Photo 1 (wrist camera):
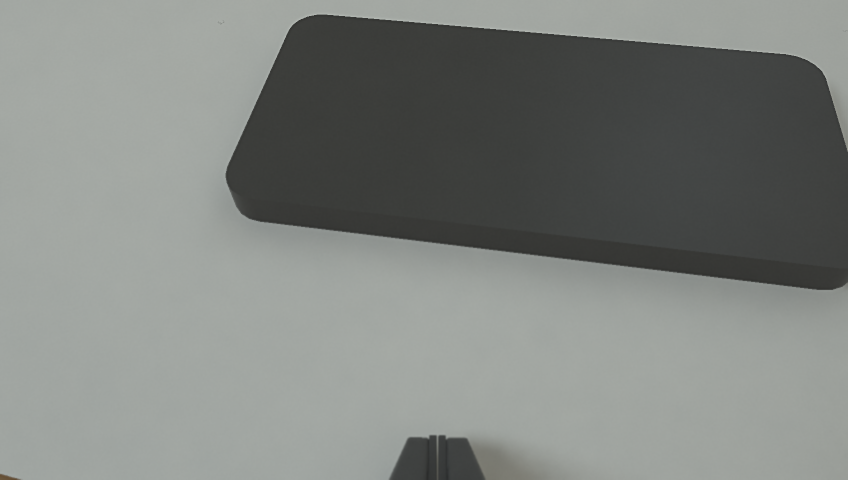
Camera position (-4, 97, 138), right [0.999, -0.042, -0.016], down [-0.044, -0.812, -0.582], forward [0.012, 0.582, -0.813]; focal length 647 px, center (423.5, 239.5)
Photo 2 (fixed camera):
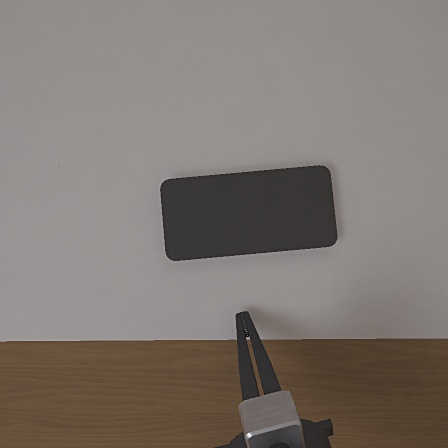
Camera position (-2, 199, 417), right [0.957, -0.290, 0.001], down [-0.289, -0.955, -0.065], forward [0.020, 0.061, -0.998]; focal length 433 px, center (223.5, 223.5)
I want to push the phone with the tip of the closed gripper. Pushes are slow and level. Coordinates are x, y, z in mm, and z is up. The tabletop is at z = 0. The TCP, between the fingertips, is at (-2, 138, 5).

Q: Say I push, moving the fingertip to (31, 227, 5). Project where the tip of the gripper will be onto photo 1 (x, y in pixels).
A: (537, 134)

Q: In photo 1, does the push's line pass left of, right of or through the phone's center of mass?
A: Through it

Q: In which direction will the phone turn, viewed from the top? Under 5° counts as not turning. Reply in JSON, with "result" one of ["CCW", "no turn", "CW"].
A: {"result": "no turn"}
